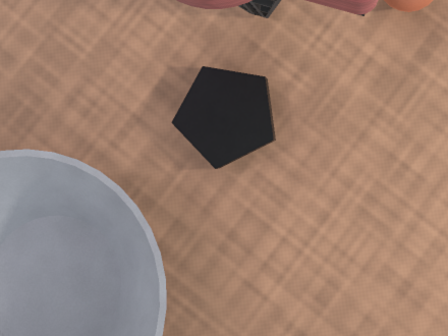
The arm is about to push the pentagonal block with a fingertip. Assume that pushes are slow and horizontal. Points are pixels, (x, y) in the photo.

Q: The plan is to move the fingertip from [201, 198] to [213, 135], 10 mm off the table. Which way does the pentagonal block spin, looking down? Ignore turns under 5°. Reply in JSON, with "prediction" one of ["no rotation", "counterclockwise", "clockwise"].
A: {"prediction": "no rotation"}
